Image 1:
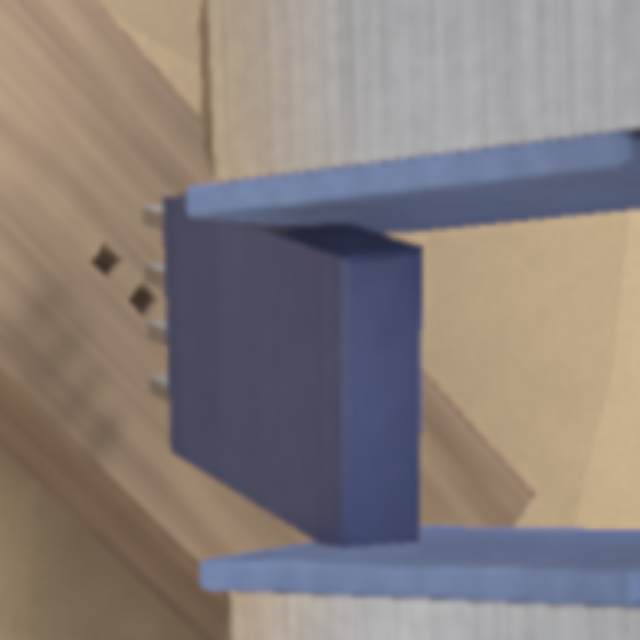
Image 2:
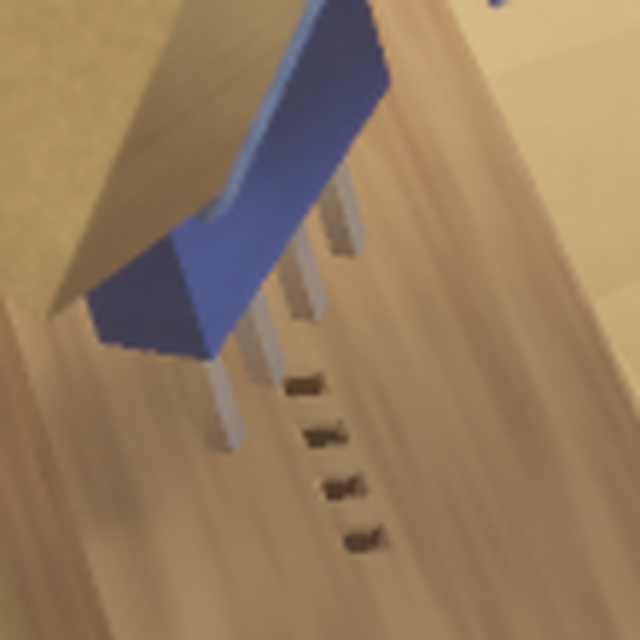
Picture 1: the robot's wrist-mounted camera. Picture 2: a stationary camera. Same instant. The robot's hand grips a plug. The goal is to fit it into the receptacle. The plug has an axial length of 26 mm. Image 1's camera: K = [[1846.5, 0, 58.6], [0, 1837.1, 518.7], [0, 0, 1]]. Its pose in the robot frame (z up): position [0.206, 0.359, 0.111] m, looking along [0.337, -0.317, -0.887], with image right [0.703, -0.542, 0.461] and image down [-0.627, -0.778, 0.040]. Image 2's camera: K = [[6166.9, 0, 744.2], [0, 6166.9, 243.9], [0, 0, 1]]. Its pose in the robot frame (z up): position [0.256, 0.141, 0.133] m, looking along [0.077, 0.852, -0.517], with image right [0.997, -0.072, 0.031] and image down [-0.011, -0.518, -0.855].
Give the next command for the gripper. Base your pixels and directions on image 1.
Swing the plug's rear end 14 degrees up in the image and 7 degrees away from the camera, pivoting on its tip. Roll it 39 degrees counterclockwise, as seen from its rear end. Move the plug 1.2 mm down in the image and 2.4 mm away from the camera. Then guide it straight in.
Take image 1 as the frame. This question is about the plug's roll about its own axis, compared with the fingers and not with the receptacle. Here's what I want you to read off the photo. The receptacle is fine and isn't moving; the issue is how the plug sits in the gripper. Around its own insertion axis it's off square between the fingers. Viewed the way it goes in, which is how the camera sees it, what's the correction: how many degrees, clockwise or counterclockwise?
7 degrees clockwise
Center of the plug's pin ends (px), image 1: (153, 300)
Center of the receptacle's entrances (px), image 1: (160, 319)
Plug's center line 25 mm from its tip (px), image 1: (370, 399)
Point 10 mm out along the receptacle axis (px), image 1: (248, 309)
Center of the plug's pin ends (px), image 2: (289, 343)
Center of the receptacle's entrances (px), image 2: (332, 459)
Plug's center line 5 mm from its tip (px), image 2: (258, 241)
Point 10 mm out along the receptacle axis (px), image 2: (331, 222)
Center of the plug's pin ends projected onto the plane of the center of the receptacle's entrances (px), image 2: (290, 425)
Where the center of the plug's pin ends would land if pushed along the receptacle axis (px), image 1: (125, 304)
